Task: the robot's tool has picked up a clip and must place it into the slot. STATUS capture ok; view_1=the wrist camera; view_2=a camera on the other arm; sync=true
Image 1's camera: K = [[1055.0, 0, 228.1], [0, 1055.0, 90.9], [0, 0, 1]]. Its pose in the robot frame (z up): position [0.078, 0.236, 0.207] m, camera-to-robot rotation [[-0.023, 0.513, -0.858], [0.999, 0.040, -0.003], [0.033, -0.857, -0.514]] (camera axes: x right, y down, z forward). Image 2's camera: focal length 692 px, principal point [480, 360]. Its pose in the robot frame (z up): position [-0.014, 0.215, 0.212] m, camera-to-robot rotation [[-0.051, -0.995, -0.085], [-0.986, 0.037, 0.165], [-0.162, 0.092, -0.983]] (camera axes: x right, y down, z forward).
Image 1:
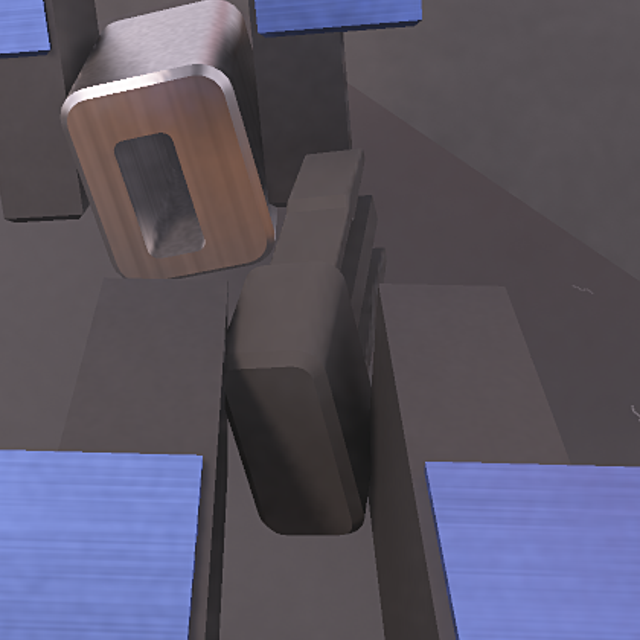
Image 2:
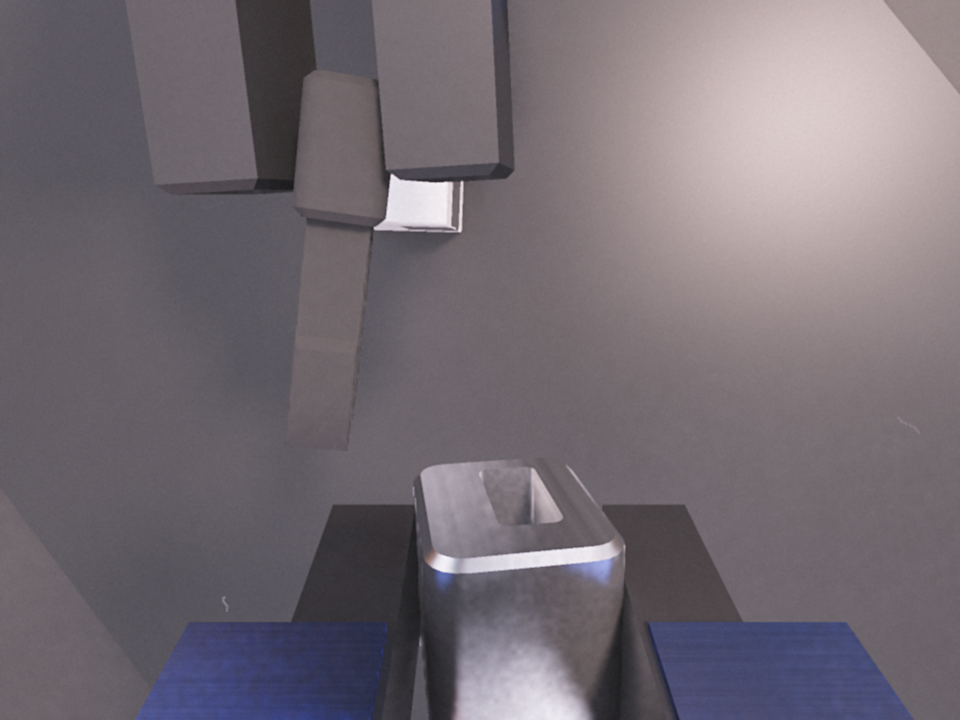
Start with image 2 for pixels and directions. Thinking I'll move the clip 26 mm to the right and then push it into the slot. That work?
No. Swing the clip's rear end 9 deg to the left, pivoting on its tip. Then make that move, and push it straight in.

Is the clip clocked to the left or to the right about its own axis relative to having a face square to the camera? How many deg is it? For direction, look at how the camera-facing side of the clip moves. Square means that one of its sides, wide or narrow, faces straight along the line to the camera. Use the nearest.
left, 4 deg

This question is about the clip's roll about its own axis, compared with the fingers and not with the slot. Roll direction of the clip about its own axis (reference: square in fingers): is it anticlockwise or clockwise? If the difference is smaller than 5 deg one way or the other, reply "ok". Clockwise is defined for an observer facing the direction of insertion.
anticlockwise
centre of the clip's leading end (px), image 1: [346, 207]
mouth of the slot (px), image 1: [160, 197]
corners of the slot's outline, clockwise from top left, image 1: [110, 143], [169, 130], [207, 249], [151, 260]
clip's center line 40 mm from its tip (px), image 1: [293, 434]
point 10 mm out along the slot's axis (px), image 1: [150, 234]
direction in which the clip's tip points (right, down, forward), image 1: [0.22, -0.44, 0.87]
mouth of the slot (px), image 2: [517, 493]
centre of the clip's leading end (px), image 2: [322, 428]
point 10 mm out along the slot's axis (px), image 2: [517, 424]
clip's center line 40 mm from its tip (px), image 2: [354, 114]
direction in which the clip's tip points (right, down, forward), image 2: [-0.14, 0.97, 0.18]
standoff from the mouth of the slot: 11 mm
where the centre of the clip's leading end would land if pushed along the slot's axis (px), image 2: [328, 504]
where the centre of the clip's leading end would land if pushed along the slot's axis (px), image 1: [344, 168]

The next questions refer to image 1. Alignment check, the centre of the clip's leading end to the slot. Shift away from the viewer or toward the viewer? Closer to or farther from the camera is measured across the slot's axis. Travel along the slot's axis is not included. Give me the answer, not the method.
away

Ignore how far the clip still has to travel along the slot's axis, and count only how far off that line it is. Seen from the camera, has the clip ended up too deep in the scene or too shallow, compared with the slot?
Too shallow
